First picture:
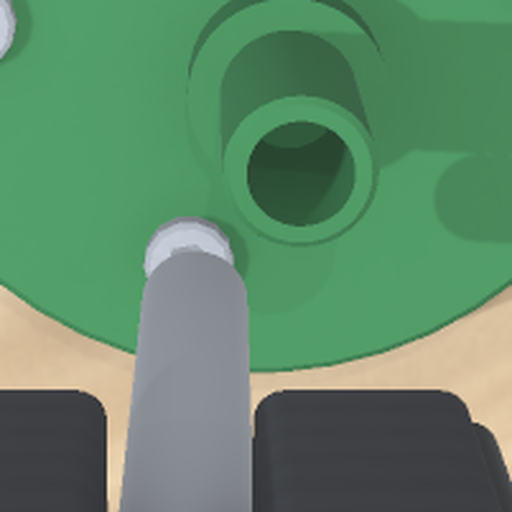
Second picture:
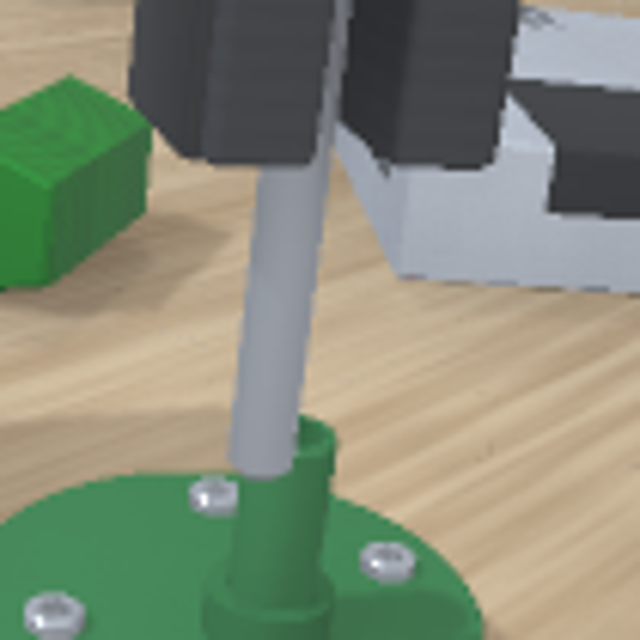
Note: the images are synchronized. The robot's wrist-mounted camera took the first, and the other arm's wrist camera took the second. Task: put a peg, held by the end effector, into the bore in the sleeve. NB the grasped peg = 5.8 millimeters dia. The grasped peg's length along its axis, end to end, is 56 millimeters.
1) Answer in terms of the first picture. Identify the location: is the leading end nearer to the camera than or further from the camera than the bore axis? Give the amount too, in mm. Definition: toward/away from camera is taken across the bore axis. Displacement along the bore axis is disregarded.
further, 6 mm
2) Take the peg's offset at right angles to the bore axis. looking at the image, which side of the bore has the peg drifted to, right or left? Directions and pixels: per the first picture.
left
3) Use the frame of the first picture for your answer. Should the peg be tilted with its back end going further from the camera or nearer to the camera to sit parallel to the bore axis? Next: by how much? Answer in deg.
0 degrees
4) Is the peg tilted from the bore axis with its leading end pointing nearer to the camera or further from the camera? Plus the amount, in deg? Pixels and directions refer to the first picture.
0 degrees
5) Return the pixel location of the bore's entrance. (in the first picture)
[301, 174]
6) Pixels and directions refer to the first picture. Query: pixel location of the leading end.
[195, 294]
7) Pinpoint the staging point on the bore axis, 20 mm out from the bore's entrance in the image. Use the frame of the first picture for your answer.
[321, 298]
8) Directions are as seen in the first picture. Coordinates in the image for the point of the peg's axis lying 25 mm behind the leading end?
[187, 488]
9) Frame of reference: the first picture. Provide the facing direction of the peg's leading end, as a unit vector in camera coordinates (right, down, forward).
[0.00, -0.20, 0.98]
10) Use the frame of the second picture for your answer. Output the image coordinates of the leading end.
[258, 470]
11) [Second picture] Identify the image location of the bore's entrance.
[292, 431]
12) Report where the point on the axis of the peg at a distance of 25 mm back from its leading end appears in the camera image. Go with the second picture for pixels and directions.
[291, 198]
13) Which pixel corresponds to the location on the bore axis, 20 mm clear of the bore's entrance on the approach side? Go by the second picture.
[321, 227]
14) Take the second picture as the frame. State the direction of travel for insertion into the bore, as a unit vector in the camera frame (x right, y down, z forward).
[-0.10, 0.93, 0.34]
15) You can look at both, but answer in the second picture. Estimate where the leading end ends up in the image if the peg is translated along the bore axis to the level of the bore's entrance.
[258, 472]
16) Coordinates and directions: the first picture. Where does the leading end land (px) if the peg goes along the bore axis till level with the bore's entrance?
[195, 293]
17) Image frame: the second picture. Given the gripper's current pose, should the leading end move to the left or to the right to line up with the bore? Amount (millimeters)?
right, 3 mm
